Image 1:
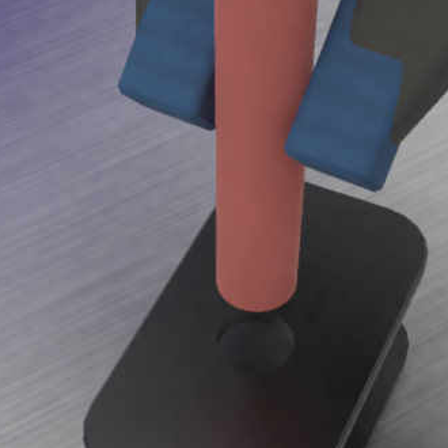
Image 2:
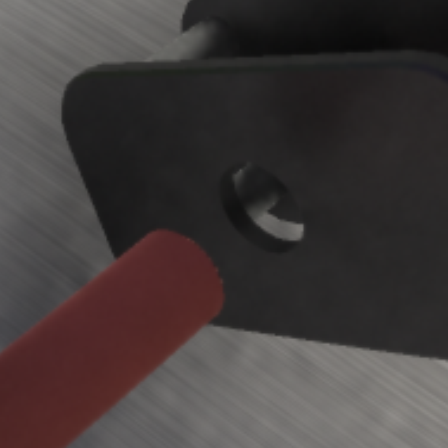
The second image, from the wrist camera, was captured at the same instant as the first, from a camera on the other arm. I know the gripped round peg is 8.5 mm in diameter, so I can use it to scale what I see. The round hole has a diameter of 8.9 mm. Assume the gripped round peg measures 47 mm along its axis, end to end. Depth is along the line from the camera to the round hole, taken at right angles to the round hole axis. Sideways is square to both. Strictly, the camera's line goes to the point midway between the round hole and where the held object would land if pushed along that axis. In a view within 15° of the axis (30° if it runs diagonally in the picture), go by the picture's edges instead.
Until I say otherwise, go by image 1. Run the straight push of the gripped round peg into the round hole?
Yes. It's lined up and straight, so guide it straight in.
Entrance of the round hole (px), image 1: (255,341)
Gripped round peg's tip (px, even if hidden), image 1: (256,284)
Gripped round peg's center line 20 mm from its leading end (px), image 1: (261,144)
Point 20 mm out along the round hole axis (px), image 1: (259,219)
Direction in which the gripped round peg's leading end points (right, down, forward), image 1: [0.00, 0.56, 0.83]
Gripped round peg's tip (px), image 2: (186,271)
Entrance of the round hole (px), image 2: (260,208)
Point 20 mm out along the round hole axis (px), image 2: (103,343)
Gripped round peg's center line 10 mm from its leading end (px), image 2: (103,341)
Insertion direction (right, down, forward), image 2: [0.72, -0.45, 0.53]
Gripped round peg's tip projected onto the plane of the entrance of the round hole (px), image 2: (259,207)
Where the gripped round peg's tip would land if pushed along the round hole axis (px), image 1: (254,340)
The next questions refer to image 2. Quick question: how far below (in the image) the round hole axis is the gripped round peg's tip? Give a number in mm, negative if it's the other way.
0
